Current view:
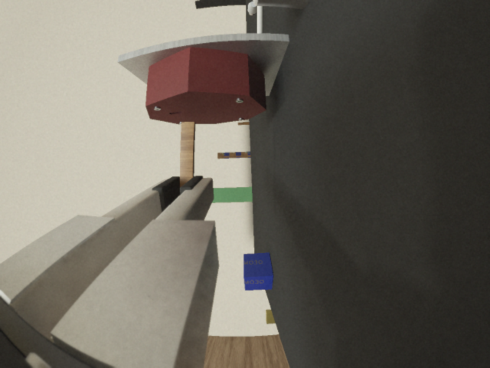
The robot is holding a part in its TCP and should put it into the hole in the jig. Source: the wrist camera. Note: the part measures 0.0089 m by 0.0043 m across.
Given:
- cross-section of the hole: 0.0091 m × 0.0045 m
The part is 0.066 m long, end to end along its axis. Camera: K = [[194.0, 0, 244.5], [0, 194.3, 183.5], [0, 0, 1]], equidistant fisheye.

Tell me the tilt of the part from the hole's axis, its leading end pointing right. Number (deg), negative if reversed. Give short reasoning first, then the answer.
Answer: Leading end at (188, 122)
30 mm back along its center line: (187, 167)
If it were straight, that would be at (189, 167)
The difference has a component of 2.5 px left
At about 1.51 px/mm, that's 2.5 / 1.51 = 1.7 mm
Its back end leans asin(1.7 / 30) = 3° that way, so its leading end points right
=> 3
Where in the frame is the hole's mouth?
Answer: (176, 113)
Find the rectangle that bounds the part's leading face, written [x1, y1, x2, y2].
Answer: [181, 121, 195, 123]
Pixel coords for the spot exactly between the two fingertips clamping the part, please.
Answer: (188, 189)
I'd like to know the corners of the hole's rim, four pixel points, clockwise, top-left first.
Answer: (168, 113), (181, 111), (183, 113), (170, 114)
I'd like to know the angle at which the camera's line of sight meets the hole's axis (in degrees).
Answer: 75
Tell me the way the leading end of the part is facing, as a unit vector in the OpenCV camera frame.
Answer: [0.03, -0.99, -0.13]
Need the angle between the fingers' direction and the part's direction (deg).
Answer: 84
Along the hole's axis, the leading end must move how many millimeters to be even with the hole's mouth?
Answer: 6.7 mm
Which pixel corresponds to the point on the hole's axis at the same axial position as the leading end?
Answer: (175, 122)
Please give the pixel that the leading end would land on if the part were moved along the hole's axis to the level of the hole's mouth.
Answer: (188, 112)
